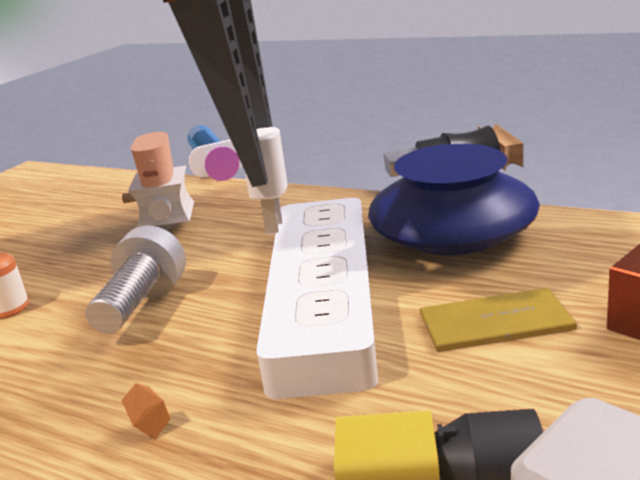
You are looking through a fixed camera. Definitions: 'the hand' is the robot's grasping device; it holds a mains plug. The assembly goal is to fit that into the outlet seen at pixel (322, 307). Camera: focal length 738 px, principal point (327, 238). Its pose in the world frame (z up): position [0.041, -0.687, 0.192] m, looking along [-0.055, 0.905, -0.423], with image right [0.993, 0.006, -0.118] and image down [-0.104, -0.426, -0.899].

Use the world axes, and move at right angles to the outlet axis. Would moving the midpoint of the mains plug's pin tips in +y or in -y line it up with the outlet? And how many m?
-y, 0.026 m
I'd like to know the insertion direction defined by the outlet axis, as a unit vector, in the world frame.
[0.00, 0.00, -1.00]
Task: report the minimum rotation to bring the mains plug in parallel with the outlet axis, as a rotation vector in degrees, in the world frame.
[6, 0, 0]
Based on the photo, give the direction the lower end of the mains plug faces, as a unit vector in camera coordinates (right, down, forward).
[0.12, 0.94, 0.33]
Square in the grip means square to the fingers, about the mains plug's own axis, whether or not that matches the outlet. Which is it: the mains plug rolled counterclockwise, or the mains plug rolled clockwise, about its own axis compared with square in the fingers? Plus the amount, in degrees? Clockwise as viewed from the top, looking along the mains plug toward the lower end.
Counterclockwise, 2.0 degrees
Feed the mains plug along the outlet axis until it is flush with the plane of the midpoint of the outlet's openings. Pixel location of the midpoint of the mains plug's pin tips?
(283, 284)
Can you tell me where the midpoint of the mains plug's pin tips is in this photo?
(274, 228)
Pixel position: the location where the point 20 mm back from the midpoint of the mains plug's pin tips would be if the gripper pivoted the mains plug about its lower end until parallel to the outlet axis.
(268, 189)
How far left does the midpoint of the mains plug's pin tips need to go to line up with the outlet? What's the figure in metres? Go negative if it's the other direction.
-0.016
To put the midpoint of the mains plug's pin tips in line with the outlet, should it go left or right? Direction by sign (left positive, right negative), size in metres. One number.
-0.016
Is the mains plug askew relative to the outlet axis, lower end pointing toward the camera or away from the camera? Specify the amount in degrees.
Toward, 5.6 degrees
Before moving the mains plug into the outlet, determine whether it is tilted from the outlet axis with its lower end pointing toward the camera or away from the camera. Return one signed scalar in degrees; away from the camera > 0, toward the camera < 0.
-5.6
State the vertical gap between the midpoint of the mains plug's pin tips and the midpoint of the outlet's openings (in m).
0.030 m
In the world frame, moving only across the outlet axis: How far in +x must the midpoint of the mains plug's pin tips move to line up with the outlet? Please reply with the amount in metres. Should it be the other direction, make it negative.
+0.019
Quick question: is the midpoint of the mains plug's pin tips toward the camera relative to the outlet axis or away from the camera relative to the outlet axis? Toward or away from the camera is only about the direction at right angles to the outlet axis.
Away
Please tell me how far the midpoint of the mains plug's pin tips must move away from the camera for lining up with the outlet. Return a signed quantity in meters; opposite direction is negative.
-0.028
